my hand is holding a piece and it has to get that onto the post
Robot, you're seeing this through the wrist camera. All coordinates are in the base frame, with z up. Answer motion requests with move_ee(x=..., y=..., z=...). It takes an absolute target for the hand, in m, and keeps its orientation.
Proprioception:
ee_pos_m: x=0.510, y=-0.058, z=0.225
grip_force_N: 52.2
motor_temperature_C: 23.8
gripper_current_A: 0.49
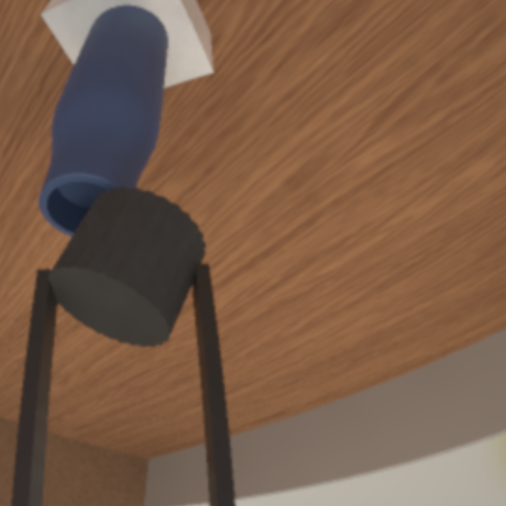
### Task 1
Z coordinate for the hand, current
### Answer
0.225
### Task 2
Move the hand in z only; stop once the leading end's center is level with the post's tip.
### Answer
move_ee(x=0.510, y=-0.058, z=0.218)
